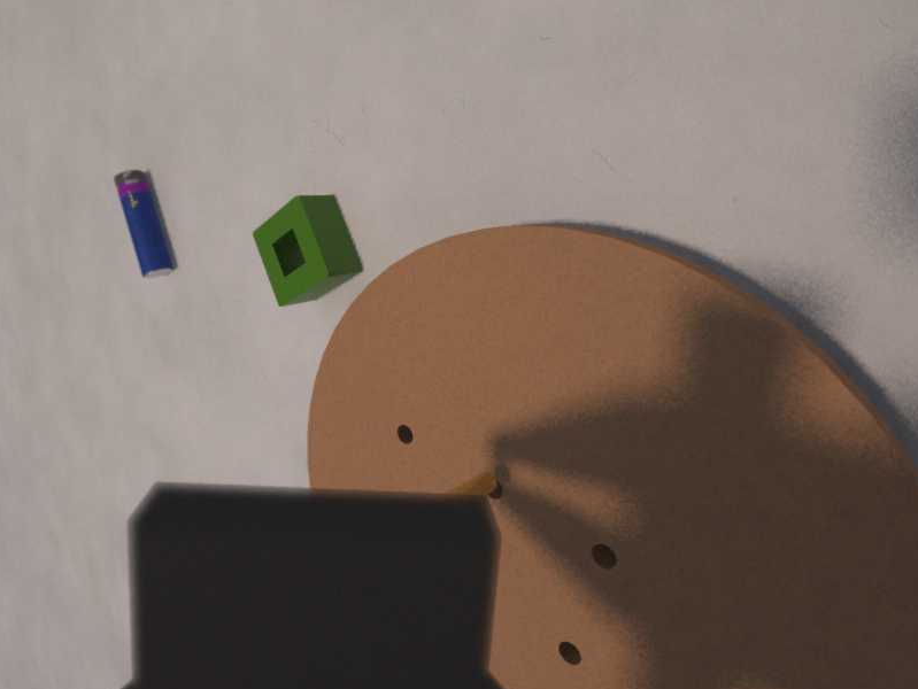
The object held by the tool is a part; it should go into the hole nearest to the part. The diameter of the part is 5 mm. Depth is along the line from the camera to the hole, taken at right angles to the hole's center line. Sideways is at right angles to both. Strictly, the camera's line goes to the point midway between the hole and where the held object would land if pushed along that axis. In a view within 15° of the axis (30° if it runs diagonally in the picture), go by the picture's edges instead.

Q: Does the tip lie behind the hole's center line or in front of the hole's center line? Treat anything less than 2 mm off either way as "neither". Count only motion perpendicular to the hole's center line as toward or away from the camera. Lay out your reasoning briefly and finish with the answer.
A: Tip at (488,481), hole at (492,488)
Gap along the axis ≈ 6.4 mm
Pushed straight in, it lands at (501,472)
Its miss has a component of 16.2 px toward the viewer
Scale that way ≈ 2.94 px/mm
Offset = 16.2 / 2.94 = 5.5 mm
=> in front

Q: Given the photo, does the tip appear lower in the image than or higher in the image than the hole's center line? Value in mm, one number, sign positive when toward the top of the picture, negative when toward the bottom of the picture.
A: 2.0

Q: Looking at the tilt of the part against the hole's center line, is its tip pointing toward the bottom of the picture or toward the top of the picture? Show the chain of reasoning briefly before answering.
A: Tip at (488,481)
10 mm back along its center line: (464,494)
If it were straight, that would be at (466,496)
The difference has a component of 2.8 px toward the top of the picture
At about 4.4 px/mm, that's 2.8 / 4.4 = 0.6 mm
Its tail end leans asin(0.6 / 10) = 3° that way, so its tip points toward the bottom of the picture
=> down

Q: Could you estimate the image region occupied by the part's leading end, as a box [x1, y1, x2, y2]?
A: [480, 471, 496, 491]

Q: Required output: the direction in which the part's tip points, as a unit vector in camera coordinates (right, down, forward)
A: [0.70, -0.10, 0.71]

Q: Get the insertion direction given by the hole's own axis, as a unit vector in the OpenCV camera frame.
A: [0.66, -0.14, 0.74]
